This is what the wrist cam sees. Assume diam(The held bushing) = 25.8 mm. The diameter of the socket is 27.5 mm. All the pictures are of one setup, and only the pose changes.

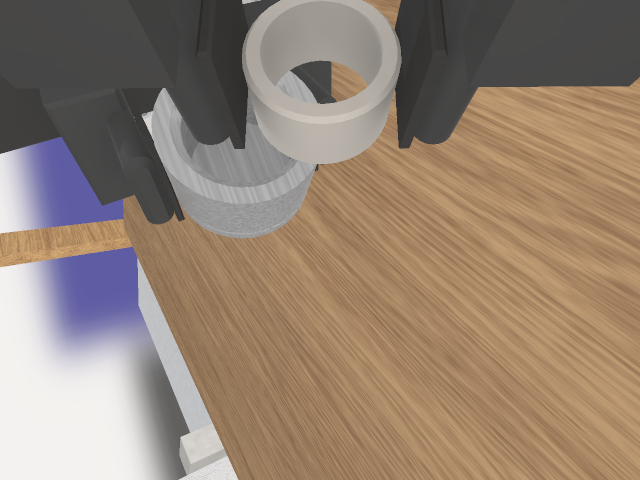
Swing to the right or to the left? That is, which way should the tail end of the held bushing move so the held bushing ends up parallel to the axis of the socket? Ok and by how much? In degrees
10° right

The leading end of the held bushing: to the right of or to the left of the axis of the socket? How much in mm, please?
16.2 mm right

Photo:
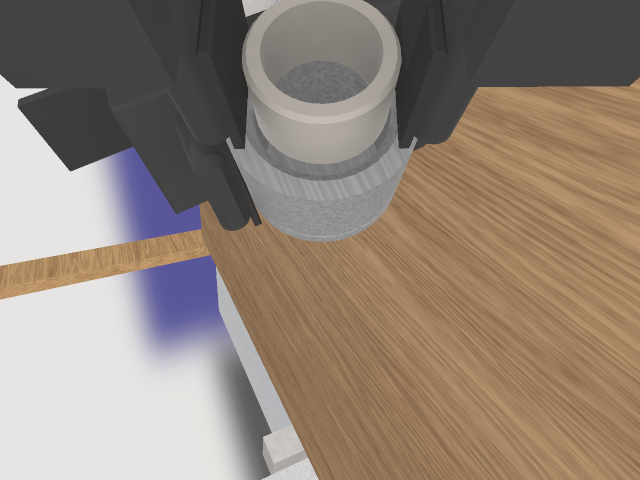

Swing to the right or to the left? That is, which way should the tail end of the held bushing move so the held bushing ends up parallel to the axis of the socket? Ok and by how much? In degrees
0°

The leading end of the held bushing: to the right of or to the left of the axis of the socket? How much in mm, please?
0.0 mm

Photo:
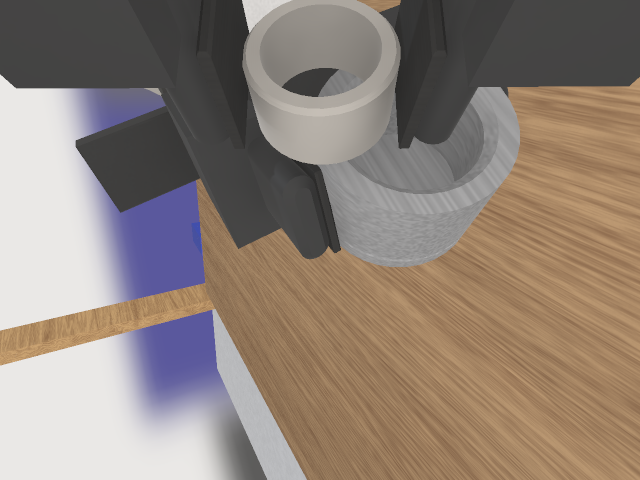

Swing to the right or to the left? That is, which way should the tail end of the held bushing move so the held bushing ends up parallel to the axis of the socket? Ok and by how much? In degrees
2° right

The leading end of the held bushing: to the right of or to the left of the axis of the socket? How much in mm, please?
17.7 mm left

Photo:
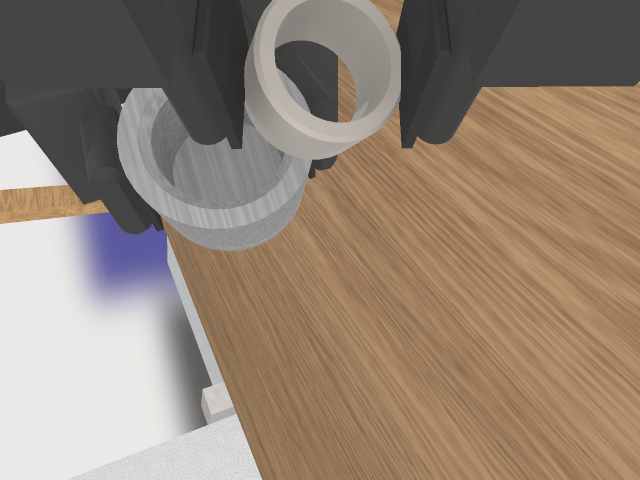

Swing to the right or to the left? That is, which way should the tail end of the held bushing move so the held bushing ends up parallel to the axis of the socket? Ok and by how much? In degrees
11° left

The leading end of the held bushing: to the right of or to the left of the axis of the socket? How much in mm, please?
17.9 mm right
